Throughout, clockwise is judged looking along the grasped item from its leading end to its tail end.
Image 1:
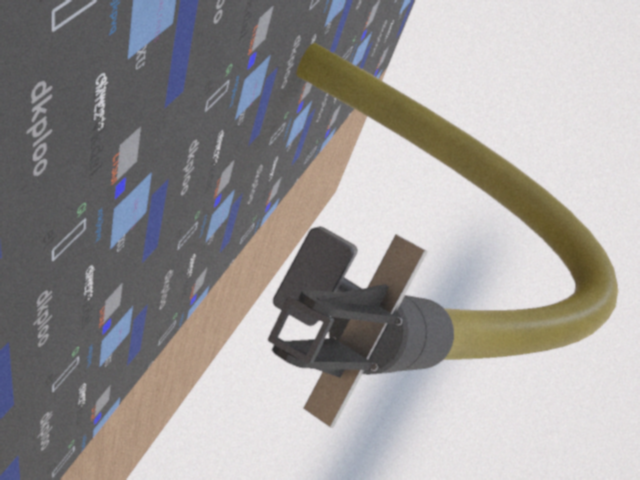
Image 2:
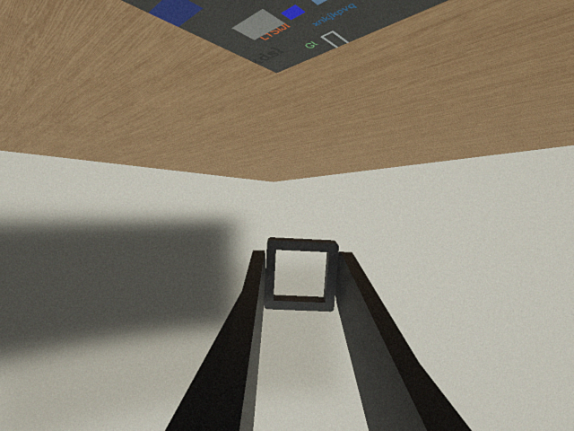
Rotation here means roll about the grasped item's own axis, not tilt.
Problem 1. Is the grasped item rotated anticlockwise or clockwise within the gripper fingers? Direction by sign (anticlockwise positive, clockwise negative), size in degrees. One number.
2

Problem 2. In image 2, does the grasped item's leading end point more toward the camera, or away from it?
away
